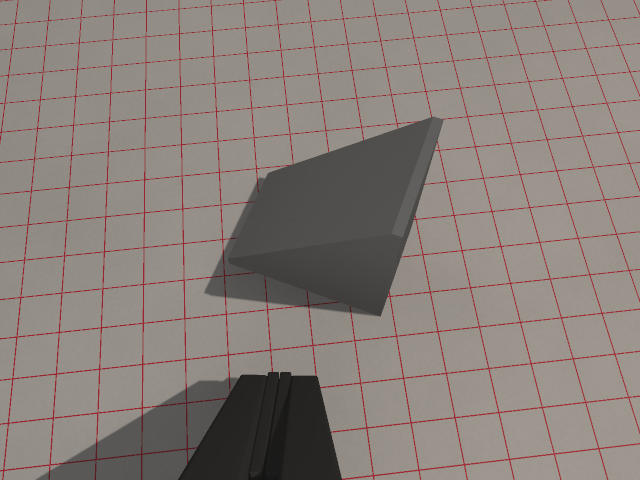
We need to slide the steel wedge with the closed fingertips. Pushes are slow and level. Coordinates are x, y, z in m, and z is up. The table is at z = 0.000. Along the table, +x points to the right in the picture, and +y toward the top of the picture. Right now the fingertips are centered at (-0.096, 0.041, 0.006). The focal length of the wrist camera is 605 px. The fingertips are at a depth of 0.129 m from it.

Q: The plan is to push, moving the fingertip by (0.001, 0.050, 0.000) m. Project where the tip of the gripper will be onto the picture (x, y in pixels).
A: (288, 196)

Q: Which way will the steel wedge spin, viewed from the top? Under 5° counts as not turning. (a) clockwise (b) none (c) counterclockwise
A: a
